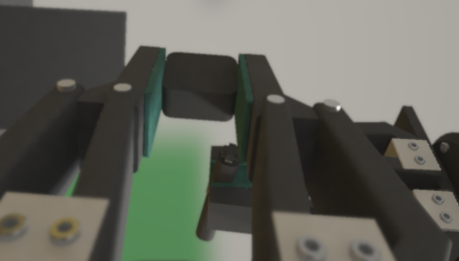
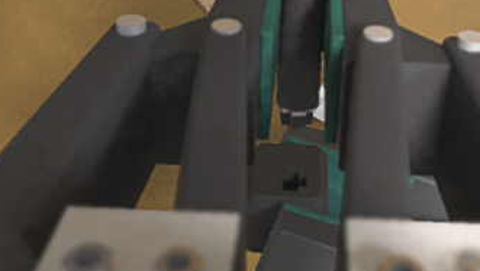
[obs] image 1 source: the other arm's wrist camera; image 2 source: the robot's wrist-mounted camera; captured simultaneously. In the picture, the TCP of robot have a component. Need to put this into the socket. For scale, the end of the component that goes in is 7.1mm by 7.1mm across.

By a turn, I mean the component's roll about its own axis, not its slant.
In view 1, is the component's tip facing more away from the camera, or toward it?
toward
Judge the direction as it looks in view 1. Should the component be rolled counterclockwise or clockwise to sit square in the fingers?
counterclockwise
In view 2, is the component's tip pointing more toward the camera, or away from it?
away
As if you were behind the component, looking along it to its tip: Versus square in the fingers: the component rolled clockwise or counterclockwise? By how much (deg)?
counterclockwise, 10°
